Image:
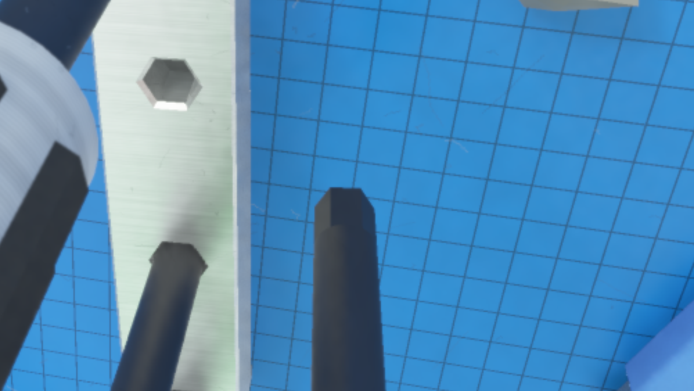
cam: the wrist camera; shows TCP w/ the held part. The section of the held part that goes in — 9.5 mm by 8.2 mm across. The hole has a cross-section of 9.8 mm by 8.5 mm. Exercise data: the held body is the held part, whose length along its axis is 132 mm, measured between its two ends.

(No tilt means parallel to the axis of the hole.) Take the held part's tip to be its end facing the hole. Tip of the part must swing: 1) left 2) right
2

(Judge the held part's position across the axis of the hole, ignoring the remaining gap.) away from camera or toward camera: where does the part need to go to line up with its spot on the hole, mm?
toward camera, 6.4 mm

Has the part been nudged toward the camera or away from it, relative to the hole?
Away from it

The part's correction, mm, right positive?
-32.3 mm

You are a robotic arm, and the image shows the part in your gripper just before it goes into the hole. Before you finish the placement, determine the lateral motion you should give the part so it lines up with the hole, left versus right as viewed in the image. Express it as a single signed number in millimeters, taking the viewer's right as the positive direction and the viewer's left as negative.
-32.3 mm
